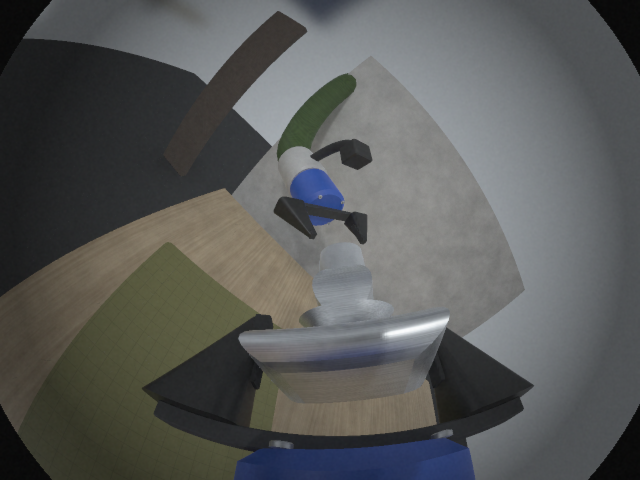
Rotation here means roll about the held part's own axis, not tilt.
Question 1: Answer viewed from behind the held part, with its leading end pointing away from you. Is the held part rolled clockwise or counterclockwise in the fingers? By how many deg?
13° counterclockwise
